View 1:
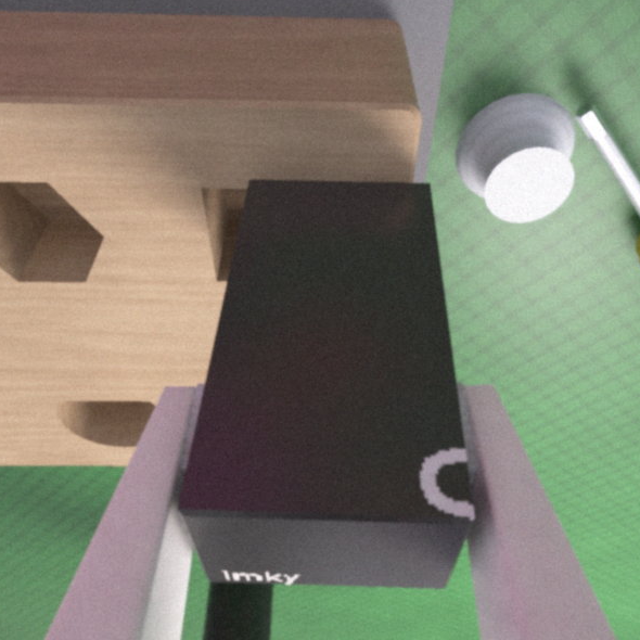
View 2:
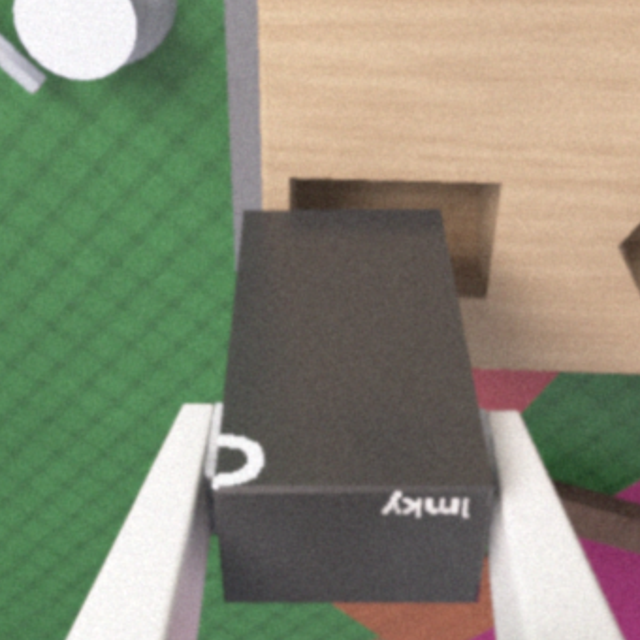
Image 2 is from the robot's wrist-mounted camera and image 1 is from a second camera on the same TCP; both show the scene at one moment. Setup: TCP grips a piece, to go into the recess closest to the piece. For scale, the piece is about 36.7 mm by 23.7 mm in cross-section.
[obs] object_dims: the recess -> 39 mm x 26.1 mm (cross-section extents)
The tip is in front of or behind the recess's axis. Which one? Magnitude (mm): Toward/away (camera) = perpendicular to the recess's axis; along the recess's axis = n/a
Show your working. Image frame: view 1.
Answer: View 1: tip at (339,226), recess at (296,239)
View 2: tip at (341,261), recess at (391,240)
Let g be the gap along the axis, d the offset away from view 1's camera, and s the offset to the right in view 1
s ≈ 9.3 mm
In view 1 it looks -3.4 mm out along the axis: 0.62 g + 0.78 d - 0.04 s = -3.4
In view 2 it looks 3.6 mm out along the axis: 0.54 g - 0.84 d - 0.08 s = 3.6
Solving: g = 0.9 mm, d = -4.6 mm
=> In front, 4.6 mm
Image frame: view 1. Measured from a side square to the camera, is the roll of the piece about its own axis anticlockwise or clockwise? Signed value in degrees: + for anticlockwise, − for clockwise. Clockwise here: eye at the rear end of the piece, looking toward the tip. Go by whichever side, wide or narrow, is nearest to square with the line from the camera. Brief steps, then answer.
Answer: Across its tip, its midline runs from (258,224) to (420,227)
Square to the camera, that would run from (258,222) to (420,229)
So it's rolled about 1° anticlockwise
=> 1
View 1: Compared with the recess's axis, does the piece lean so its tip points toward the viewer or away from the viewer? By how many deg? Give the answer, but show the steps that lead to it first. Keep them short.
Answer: Tip at (339,226)
50 mm back along its center line: (331,417)
If it were straight, that would be at (343,415)
The difference has a component of 2.2 px away from the viewer
At about 3.55 px/mm, that's 2.2 / 3.55 = 0.6 mm
Its rear end leans asin(0.6 / 50) = 1° that way, so its tip points toward the viewer
=> Toward, 1°
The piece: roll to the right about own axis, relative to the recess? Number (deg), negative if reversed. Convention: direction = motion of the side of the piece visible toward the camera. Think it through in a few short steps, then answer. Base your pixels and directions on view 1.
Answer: Across its tip, its midline runs from (258,224) to (420,227)
Matched to the recess, that would run from (258,223) to (420,229)
So it's rolled about 1° to the left
=> -1
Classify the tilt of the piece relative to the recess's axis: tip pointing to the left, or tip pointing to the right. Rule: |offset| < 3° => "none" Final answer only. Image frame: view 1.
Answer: none
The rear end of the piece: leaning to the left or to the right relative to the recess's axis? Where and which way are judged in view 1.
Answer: Left
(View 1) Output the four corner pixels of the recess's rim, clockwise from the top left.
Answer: (201,188), (388,191), (378,283), (216,281)
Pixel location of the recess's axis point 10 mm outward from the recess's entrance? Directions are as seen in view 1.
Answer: (295,268)
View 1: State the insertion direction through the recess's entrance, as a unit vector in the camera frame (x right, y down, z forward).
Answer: [-0.01, -0.74, 0.67]
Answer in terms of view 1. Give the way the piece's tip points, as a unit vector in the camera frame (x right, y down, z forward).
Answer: [0.03, -0.75, 0.66]
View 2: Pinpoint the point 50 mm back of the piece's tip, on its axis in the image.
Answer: (347,437)
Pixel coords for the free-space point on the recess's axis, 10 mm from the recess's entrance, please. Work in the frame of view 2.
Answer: (392,269)
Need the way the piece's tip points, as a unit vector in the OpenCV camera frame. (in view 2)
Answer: [0.01, -0.59, 0.81]
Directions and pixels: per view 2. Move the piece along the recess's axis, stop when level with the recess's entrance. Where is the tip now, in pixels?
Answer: (341,258)
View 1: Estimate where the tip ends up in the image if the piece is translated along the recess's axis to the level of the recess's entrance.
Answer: (339,223)
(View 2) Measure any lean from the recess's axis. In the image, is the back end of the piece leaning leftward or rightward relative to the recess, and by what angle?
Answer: Rightward, 2°
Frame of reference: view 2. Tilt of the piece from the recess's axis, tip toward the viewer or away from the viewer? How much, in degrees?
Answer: Away, 1°
